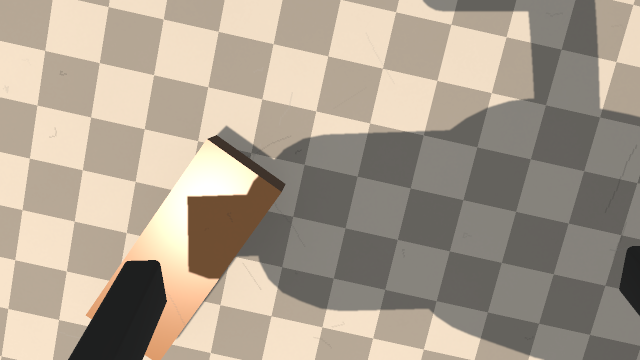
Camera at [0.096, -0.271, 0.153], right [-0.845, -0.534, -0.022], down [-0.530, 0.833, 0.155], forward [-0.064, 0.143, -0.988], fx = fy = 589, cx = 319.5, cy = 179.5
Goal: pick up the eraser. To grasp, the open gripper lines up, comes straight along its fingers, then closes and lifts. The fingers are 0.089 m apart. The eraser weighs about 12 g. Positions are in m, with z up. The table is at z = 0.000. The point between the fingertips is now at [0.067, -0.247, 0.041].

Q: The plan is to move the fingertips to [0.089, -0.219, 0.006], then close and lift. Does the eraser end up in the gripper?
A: Yes

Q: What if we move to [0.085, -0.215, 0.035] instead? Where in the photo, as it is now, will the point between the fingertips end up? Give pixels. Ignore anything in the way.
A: [230, 343]
